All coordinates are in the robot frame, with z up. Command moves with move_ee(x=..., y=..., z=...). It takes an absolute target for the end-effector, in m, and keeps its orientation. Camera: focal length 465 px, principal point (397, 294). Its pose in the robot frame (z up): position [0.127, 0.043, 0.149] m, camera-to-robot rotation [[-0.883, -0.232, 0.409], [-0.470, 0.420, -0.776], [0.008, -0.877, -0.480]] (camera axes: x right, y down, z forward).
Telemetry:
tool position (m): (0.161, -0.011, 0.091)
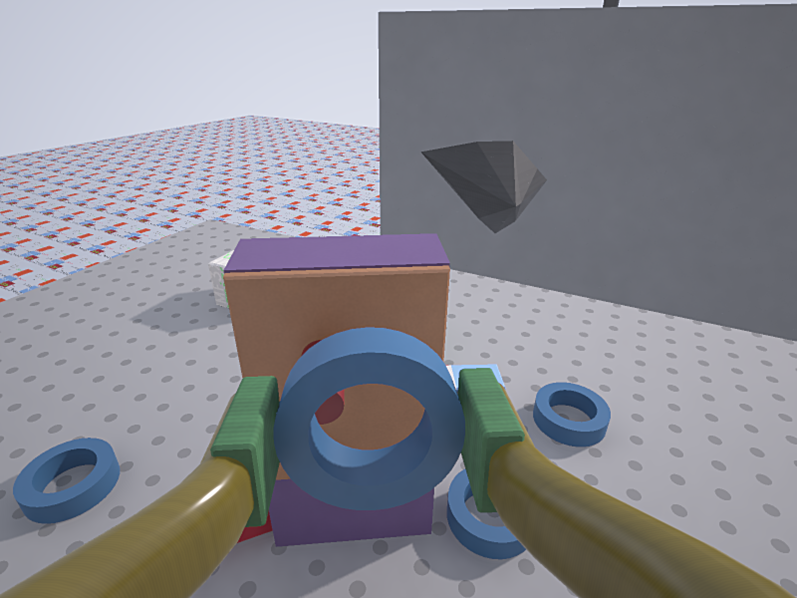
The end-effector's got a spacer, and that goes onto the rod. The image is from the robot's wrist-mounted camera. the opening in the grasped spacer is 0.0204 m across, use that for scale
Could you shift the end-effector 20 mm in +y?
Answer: move_ee(x=0.161, y=0.009, z=0.091)

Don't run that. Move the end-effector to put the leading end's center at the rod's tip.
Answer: move_ee(x=0.177, y=-0.016, z=0.079)
